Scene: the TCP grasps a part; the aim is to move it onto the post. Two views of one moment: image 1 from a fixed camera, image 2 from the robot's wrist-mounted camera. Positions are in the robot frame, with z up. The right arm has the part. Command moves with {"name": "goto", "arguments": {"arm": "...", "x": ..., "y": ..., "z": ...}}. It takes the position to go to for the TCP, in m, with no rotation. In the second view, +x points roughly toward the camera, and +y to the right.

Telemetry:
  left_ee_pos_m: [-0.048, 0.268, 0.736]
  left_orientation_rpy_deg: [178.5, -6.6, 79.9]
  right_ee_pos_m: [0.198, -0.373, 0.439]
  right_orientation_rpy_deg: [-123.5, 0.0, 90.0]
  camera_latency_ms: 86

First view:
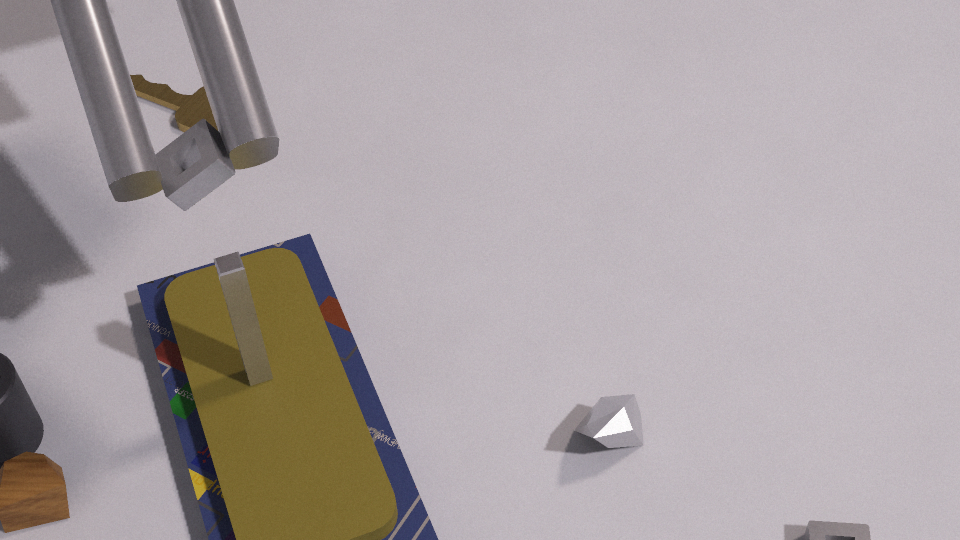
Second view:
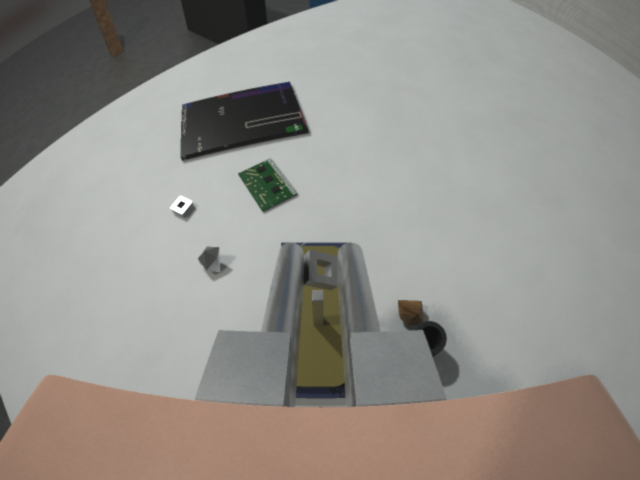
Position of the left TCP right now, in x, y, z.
[-0.048, 0.268, 0.736]
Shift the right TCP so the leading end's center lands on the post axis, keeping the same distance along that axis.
{"name": "goto", "arguments": {"arm": "right", "x": 0.197, "y": -0.373, "z": 0.439}}
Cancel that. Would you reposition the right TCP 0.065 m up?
{"name": "goto", "arguments": {"arm": "right", "x": 0.198, "y": -0.373, "z": 0.504}}
